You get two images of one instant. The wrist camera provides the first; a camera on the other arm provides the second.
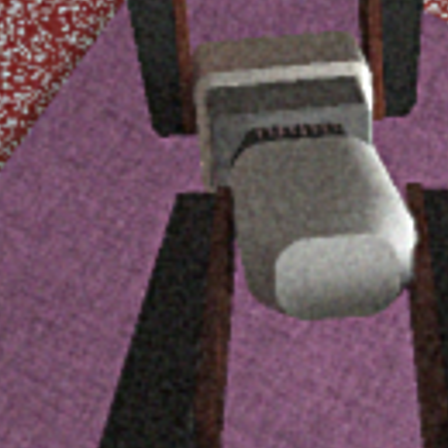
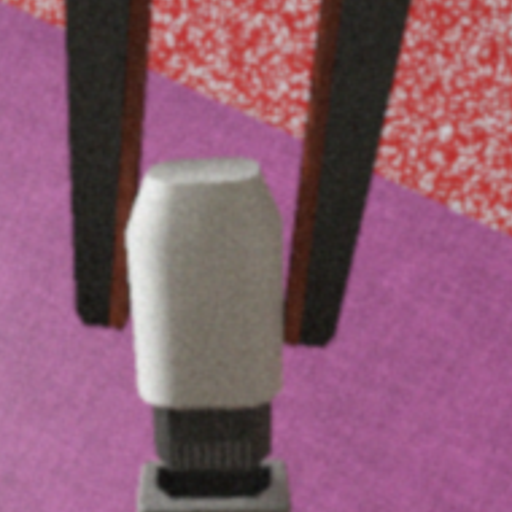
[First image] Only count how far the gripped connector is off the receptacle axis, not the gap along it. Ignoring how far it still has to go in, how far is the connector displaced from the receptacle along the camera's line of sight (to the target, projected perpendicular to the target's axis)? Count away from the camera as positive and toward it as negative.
-2.8 mm
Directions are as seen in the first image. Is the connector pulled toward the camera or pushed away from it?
pulled
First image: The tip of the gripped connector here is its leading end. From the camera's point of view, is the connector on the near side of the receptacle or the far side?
The near side.
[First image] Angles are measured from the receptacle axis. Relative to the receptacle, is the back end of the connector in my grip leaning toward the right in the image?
Yes
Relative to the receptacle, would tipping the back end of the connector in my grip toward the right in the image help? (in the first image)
No
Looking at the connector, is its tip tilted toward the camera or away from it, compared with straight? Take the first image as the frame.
away
